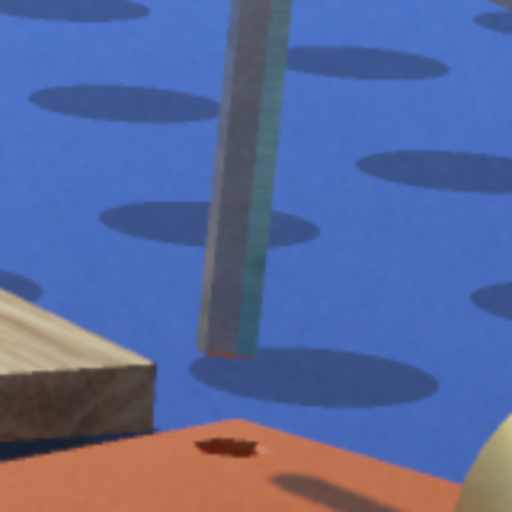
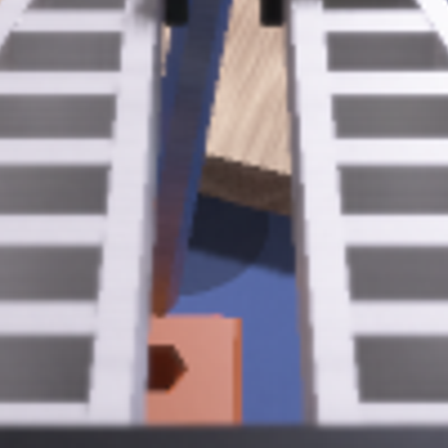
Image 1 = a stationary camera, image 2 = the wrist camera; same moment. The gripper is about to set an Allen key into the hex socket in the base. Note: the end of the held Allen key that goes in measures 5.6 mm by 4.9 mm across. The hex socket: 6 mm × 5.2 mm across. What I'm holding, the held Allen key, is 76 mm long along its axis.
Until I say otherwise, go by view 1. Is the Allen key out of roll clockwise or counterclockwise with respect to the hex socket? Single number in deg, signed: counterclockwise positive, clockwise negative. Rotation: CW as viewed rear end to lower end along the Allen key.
1
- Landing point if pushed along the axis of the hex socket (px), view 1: [219, 446]
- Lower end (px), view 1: [225, 354]
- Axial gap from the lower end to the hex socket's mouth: 8.6 mm
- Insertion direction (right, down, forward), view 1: [-0.07, 0.97, 0.23]
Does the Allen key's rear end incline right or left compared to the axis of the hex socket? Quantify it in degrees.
Right, 2 degrees
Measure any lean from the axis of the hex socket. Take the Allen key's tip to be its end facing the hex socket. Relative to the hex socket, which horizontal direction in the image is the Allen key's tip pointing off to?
Left
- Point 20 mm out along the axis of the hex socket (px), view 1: [246, 231]
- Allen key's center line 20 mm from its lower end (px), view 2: [178, 145]
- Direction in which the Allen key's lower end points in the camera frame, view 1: [-0.10, 0.99, 0.11]
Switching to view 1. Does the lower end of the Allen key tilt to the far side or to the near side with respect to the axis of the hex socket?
Near side
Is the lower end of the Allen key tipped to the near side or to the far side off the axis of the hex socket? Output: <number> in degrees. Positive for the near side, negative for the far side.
7
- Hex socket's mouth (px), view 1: [231, 447]
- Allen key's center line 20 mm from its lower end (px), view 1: [248, 134]
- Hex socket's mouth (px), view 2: [155, 368]
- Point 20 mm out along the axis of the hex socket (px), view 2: [159, 224]
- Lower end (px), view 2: [150, 301]
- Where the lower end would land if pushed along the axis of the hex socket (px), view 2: [149, 361]
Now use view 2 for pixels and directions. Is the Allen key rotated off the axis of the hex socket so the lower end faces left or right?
Left
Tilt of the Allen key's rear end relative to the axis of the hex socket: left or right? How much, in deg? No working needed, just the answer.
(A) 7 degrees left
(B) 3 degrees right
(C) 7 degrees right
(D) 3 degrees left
C
